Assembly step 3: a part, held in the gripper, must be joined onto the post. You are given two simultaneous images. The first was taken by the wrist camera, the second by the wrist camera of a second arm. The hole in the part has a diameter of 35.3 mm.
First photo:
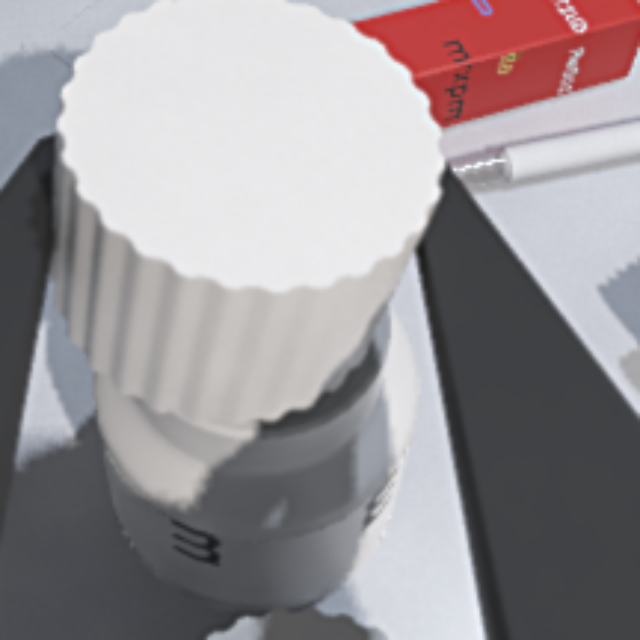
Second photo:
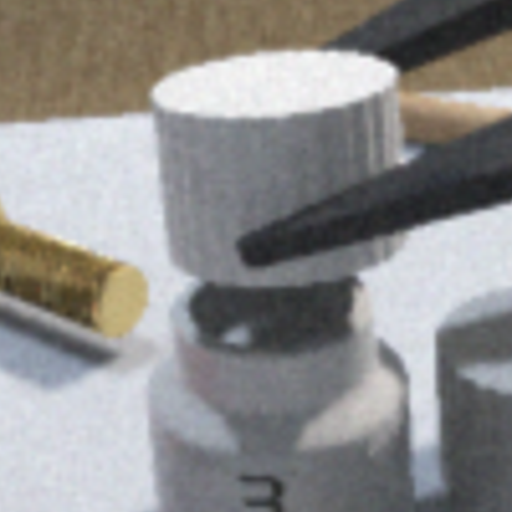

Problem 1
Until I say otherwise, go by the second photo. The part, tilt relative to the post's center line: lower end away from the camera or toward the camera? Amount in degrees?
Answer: toward, 8 degrees
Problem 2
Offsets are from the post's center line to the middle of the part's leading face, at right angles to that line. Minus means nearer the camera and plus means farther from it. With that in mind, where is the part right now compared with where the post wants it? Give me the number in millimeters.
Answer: -4.2 mm
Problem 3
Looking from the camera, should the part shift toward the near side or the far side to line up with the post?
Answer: Far side
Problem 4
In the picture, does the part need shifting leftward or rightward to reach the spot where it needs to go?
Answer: It needs shifting leftward.
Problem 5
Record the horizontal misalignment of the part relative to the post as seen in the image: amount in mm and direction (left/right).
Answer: 3.4 mm right
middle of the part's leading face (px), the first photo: [218, 273]
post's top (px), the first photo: [257, 314]
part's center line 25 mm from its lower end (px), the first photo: [251, 140]
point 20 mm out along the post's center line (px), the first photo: [260, 222]
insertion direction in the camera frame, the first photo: [0.00, 0.62, 0.78]
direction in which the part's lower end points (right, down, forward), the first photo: [-0.14, 0.61, 0.78]
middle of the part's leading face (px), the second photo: [287, 243]
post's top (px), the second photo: [271, 302]
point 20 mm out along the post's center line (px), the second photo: [263, 195]
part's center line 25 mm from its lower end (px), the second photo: [274, 95]
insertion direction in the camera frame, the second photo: [0.07, 0.93, 0.37]
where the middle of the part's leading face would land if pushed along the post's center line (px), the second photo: [292, 314]
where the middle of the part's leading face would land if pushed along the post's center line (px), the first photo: [219, 331]
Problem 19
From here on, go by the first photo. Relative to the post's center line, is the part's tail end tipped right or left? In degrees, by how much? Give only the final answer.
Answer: right, 8 degrees
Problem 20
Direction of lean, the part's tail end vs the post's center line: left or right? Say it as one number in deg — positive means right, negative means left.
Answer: 8
